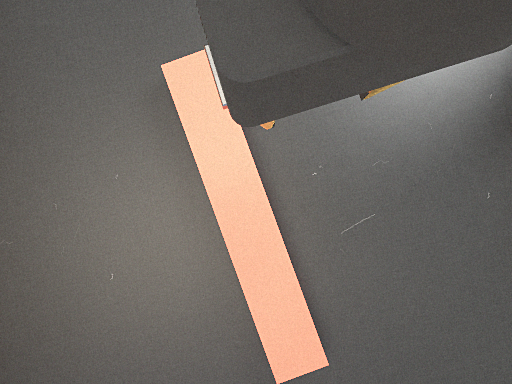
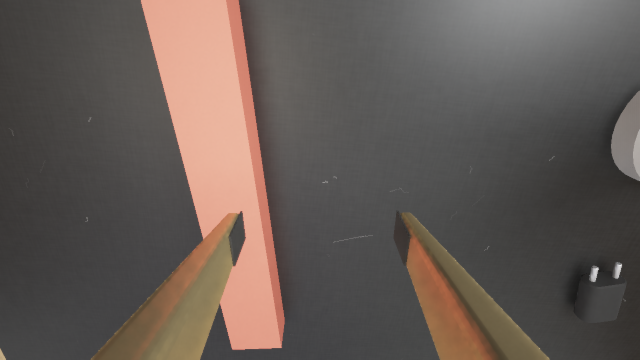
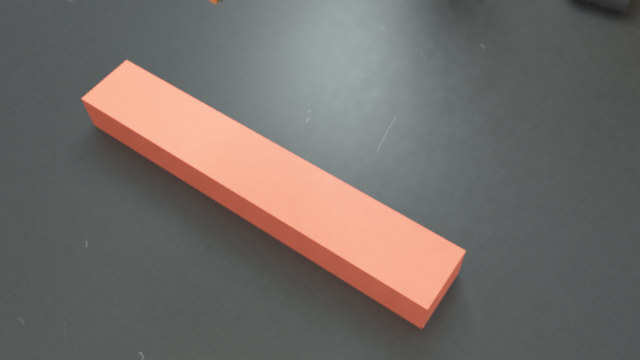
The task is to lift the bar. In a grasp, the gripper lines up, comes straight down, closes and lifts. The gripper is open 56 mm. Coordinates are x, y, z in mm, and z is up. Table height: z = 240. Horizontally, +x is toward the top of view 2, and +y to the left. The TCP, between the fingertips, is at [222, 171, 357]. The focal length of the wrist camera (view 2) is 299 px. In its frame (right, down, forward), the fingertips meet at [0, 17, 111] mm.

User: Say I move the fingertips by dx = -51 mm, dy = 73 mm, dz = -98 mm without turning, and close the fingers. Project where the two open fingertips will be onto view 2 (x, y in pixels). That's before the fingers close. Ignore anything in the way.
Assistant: [182, 209] and [258, 209]

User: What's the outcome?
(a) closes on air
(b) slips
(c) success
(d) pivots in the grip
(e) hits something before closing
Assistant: e

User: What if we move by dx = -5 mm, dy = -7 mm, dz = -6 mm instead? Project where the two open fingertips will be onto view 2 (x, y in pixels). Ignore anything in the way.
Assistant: [265, 227] and [406, 227]

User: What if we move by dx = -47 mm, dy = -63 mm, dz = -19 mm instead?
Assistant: [391, 284] and [503, 284]

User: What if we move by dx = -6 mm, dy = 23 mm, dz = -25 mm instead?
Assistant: [207, 205] and [329, 205]

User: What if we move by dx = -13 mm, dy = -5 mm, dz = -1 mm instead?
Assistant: [261, 252] and [403, 252]

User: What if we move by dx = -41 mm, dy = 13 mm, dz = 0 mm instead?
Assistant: [223, 305] and [353, 304]

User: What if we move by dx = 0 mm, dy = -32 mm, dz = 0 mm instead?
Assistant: [331, 224] and [481, 224]

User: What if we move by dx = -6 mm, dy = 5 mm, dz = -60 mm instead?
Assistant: [261, 175] and [361, 175]

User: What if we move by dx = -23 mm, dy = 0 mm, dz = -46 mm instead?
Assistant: [268, 213] and [370, 213]
